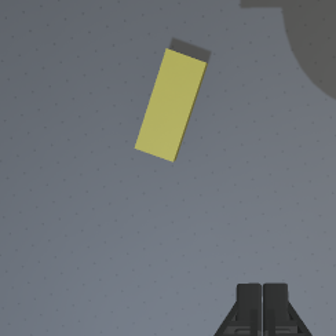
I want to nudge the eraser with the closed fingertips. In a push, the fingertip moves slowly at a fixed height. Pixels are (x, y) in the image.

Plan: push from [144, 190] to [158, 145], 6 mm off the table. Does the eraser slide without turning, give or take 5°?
Yes

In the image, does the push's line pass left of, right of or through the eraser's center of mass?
Through it

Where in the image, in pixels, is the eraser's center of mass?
[171, 105]

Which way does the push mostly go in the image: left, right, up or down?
up
